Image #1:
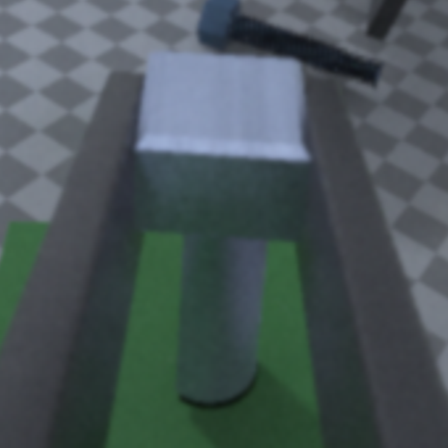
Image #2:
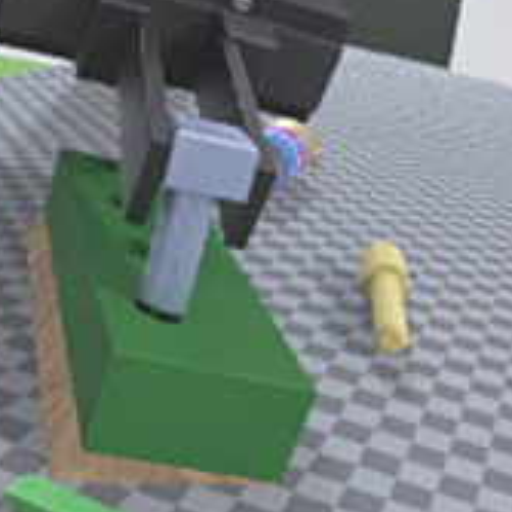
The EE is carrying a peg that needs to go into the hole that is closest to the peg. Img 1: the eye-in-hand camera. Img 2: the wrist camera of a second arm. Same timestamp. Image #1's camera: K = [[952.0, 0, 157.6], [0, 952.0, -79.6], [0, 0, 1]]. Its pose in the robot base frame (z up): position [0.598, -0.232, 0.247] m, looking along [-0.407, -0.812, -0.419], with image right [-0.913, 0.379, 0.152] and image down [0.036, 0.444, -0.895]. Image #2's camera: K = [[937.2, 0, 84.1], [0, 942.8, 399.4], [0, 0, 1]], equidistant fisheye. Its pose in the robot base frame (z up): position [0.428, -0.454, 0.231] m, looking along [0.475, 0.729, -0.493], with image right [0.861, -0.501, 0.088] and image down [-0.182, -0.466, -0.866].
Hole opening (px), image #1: [208, 365]
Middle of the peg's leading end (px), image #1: [206, 358]
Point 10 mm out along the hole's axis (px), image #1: [209, 307]
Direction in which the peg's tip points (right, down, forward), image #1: [-0.03, 0.91, 0.42]
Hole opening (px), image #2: [162, 310]
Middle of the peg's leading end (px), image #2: [165, 301]
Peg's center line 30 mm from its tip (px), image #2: [200, 173]
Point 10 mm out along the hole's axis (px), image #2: [175, 269]
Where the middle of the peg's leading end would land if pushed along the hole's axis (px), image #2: [163, 309]
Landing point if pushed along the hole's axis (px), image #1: [205, 370]

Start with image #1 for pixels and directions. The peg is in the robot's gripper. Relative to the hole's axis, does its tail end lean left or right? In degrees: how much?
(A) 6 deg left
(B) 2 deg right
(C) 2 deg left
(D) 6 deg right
B

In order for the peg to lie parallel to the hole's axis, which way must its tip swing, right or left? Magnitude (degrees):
Right, 2 deg

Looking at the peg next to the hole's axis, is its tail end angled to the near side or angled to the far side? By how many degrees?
0 deg
